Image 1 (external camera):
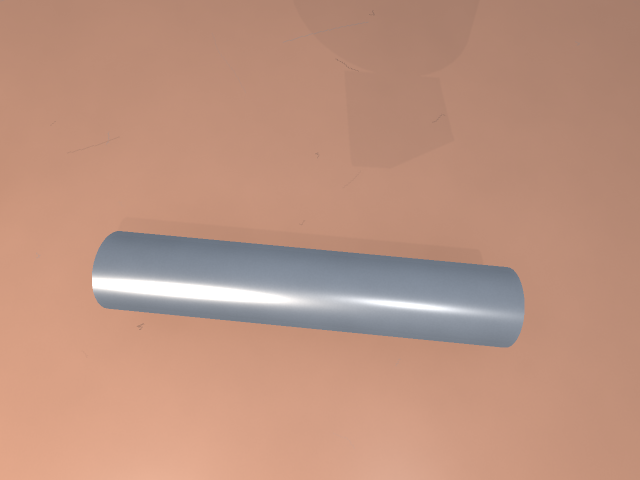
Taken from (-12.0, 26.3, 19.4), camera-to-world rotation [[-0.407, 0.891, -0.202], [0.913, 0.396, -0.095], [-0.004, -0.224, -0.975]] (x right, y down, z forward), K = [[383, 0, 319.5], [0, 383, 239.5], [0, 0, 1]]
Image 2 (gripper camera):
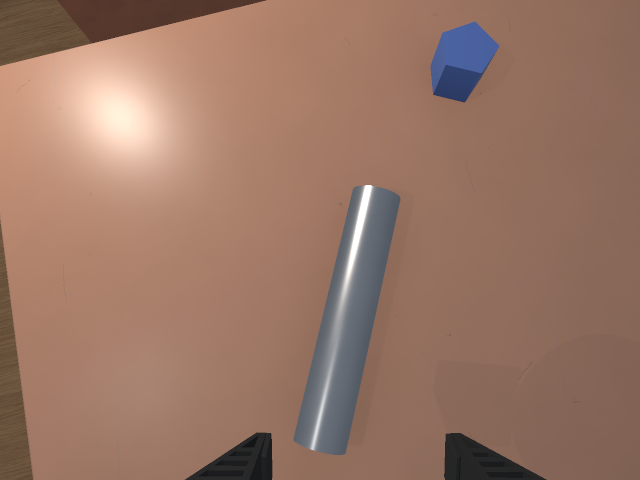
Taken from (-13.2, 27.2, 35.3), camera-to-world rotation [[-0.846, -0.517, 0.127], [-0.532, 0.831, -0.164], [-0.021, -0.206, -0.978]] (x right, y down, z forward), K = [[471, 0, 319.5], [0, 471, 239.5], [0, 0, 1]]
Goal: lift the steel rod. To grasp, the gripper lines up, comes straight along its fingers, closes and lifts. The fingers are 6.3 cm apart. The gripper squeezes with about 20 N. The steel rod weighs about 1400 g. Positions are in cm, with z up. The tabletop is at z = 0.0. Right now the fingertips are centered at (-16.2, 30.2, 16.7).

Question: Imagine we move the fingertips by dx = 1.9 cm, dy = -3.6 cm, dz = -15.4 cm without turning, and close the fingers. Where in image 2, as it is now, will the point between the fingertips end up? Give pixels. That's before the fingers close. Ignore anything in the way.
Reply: (349, 339)

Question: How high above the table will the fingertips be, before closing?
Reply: 1.3 cm

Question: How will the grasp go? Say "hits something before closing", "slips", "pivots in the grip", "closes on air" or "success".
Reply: pivots in the grip
